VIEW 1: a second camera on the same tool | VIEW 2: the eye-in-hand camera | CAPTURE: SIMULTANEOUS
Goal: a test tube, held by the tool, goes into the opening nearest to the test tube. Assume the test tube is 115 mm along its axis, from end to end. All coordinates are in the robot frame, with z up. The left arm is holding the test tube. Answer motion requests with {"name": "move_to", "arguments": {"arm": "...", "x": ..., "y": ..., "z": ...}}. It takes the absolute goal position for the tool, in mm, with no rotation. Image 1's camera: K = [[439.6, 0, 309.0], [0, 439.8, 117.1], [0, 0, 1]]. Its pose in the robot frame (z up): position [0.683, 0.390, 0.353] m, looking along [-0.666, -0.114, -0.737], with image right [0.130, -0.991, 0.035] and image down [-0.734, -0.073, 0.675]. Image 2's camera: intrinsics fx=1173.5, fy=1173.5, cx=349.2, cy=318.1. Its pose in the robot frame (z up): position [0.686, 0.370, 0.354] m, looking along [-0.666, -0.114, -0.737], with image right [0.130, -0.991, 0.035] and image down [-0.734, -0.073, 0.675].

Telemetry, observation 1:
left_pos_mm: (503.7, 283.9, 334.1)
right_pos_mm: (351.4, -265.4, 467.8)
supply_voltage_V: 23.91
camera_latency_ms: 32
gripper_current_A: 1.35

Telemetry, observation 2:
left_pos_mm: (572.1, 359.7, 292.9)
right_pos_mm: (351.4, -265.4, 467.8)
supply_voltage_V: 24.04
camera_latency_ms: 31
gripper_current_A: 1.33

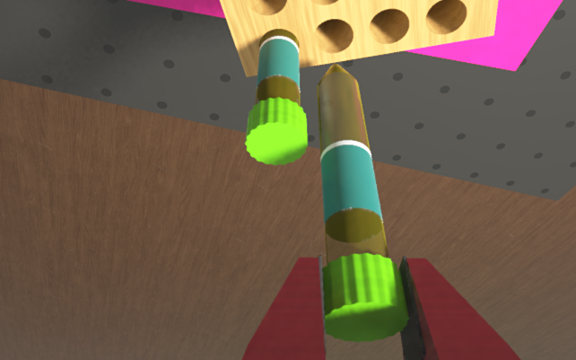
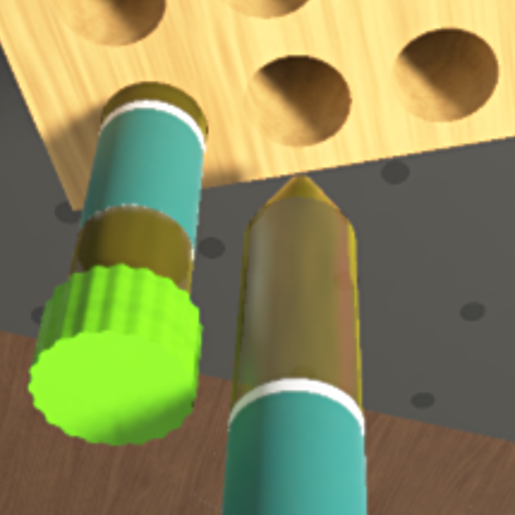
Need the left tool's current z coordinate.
292.9
